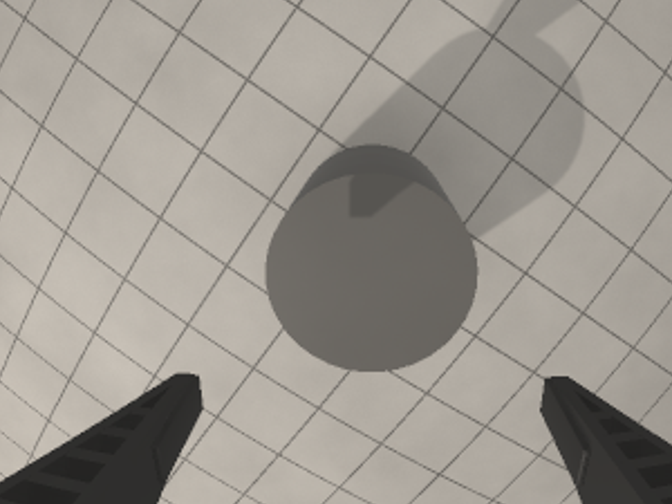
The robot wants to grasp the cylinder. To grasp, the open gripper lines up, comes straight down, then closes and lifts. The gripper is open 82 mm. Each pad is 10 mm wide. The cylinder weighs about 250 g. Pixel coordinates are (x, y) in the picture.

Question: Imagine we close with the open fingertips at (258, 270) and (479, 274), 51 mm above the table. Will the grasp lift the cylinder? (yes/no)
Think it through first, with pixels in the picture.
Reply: Way in: clear.
The fingers overlap it by 26 mm from their tips.
Width at the pads: 67 mm
Once gripped, the pads press on it about 5° from head-on.
Weight: about 250 g
Center of mass: (372, 244), 7 mm horizontally from the middle of where it's gripped
The pads can hold that.
Answer: yes
